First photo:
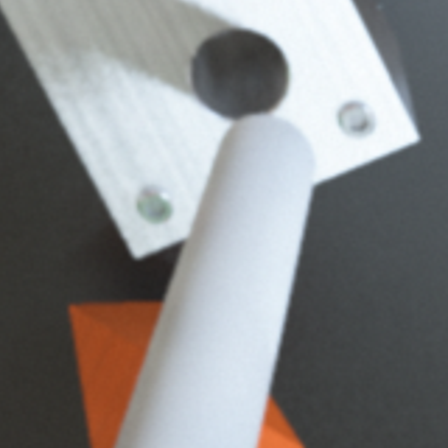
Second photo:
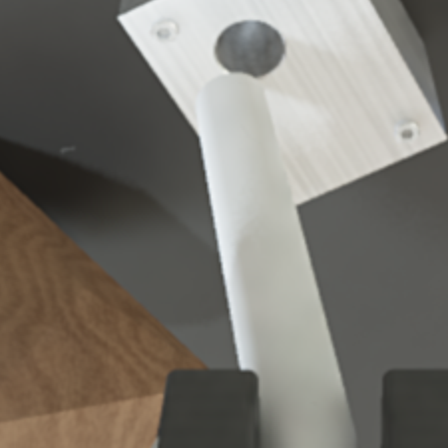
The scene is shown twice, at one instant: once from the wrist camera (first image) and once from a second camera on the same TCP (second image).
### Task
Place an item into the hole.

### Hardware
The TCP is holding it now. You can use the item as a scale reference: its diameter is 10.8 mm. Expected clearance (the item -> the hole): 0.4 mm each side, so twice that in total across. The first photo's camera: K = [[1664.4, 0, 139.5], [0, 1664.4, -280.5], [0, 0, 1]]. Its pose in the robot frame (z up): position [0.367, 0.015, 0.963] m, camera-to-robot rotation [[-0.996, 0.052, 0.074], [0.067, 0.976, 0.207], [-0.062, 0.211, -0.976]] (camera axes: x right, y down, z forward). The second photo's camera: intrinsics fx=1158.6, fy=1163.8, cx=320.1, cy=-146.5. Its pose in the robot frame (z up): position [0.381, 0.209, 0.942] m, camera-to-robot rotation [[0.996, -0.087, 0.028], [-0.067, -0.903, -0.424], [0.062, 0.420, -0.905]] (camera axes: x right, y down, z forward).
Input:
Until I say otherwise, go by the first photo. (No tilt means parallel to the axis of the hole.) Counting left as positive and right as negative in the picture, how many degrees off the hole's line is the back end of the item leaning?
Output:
8.1°

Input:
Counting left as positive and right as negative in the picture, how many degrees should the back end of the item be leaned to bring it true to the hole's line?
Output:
-8.1°

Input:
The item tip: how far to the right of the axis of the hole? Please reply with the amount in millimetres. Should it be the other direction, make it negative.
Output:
2.9

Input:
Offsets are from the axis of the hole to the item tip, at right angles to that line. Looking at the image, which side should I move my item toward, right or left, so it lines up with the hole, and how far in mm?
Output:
Left, 2.9 mm

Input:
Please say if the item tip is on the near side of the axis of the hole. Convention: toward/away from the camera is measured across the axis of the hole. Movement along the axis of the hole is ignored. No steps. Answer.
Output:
No
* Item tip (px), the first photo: (266, 160)
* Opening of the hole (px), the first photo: (239, 76)
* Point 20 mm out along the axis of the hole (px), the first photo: (238, 155)
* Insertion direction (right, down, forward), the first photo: [0.06, -0.21, 0.98]
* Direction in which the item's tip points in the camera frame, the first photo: [0.20, -0.21, 0.96]
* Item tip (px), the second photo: (230, 102)
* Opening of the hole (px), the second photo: (250, 50)
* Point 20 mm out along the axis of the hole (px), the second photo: (250, 126)
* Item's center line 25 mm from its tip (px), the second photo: (255, 214)
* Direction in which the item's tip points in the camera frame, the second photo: [-0.20, -0.41, 0.89]
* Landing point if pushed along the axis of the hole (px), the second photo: (231, 40)
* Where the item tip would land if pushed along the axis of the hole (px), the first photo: (264, 94)
